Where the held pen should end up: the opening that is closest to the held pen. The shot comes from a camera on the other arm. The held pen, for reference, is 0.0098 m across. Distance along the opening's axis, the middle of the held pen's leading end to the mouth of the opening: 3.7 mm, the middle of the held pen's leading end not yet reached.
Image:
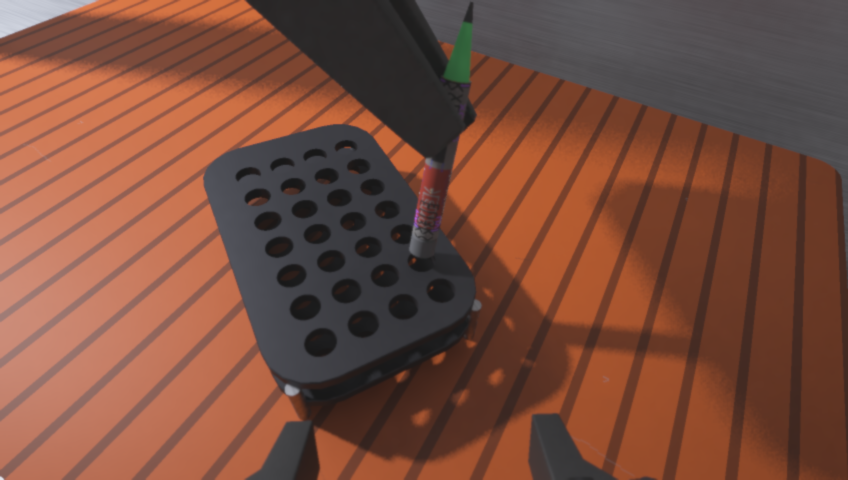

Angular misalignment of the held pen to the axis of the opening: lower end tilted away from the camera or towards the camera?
Towards
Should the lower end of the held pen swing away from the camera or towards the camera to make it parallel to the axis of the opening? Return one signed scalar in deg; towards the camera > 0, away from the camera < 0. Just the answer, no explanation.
-20
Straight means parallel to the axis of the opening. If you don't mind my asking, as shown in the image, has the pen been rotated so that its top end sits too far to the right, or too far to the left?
Its top end sits 7° too far to the right.
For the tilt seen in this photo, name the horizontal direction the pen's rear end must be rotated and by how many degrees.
Left, 7°
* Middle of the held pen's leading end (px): (421, 253)
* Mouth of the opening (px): (421, 260)
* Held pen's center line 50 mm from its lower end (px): (446, 126)
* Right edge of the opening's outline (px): (435, 261)
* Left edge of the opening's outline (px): (407, 260)
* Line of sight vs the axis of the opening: 38°
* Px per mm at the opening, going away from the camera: 2.0
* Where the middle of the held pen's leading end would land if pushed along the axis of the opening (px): (421, 259)
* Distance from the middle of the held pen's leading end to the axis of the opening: 0.9 mm
